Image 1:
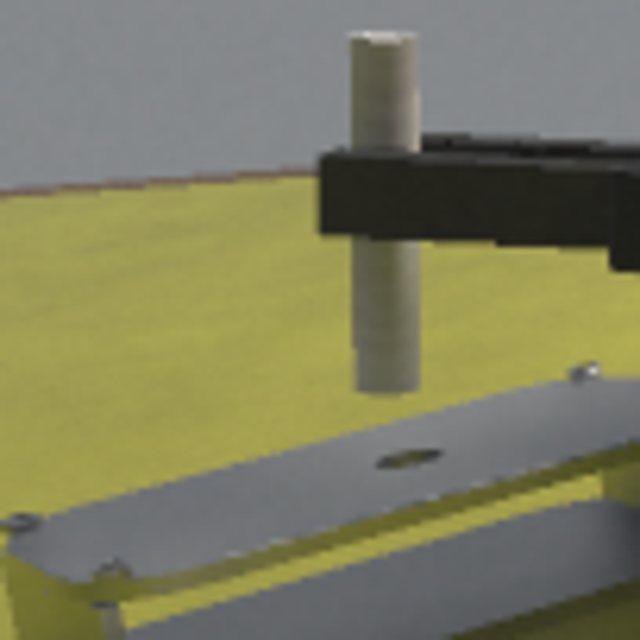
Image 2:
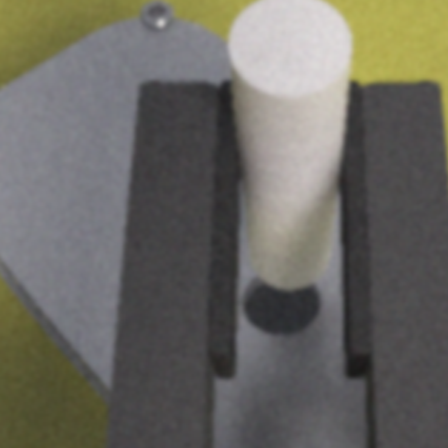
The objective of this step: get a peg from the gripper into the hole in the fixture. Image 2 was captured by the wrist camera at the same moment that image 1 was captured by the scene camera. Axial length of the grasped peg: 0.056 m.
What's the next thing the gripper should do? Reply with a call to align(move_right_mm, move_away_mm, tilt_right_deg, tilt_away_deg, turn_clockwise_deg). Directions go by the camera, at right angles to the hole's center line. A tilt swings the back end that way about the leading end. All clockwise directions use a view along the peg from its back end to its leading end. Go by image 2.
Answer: align(-2.2, -1.9, -2, 9, 0)
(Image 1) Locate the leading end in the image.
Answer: [387, 388]
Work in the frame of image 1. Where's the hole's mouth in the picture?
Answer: [408, 458]
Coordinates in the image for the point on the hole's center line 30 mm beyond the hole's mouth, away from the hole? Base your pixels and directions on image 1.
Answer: [376, 274]
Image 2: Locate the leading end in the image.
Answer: [290, 253]
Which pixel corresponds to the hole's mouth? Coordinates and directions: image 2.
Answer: [281, 301]
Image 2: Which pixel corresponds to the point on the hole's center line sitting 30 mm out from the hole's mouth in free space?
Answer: [262, 198]
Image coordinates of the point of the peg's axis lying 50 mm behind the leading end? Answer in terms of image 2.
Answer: [290, 75]
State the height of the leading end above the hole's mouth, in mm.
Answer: 11 mm
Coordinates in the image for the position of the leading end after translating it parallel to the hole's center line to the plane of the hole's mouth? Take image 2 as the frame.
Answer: [295, 287]
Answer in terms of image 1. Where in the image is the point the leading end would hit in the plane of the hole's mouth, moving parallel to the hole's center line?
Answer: [399, 456]
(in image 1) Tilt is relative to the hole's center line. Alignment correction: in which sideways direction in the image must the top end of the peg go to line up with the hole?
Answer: Left
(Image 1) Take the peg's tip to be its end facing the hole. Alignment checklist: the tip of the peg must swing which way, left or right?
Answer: right
